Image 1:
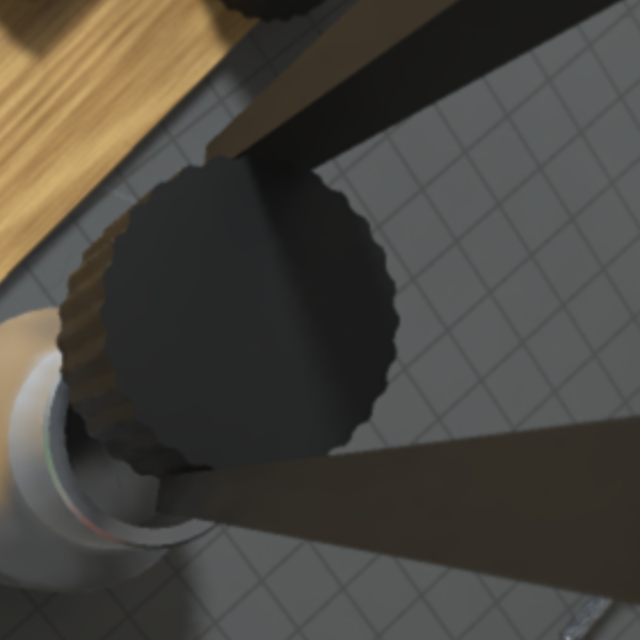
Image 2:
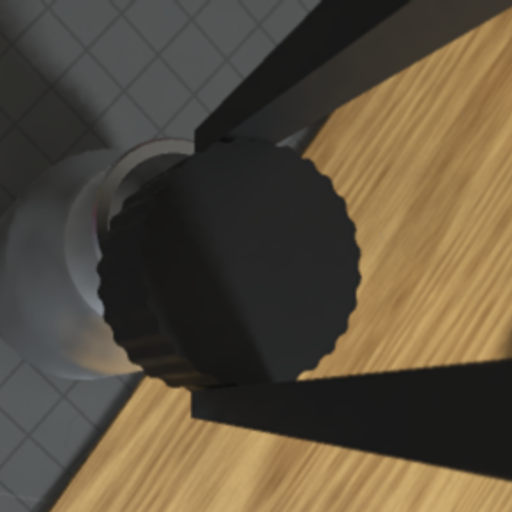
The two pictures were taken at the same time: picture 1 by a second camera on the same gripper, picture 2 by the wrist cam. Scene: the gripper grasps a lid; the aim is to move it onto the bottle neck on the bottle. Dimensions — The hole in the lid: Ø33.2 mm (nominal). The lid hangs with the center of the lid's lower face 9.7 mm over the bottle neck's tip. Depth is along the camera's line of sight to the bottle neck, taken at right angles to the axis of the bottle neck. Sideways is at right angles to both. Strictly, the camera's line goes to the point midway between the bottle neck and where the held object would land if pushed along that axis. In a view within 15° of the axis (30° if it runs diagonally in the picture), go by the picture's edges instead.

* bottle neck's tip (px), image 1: (155, 433)
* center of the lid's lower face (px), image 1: (194, 344)
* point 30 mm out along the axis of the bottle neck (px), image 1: (254, 412)
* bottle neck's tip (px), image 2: (178, 228)
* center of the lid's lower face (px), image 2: (200, 281)
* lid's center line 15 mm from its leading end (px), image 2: (244, 268)
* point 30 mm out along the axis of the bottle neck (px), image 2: (257, 185)
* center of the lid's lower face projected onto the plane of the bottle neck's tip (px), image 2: (178, 289)
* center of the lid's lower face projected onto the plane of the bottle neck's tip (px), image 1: (165, 355)
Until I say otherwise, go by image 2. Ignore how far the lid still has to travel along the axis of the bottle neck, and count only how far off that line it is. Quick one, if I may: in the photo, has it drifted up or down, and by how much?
Down, 9.8 mm
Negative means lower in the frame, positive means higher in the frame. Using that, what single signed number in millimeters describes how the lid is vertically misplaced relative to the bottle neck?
-9.8 mm
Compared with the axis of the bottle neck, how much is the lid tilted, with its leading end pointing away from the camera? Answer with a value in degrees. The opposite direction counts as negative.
-2
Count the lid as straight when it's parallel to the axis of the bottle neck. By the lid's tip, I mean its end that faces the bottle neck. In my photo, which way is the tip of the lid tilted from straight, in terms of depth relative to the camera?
Toward the camera
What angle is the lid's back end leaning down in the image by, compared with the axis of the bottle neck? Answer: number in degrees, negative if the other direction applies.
2
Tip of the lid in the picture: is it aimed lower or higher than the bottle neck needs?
higher
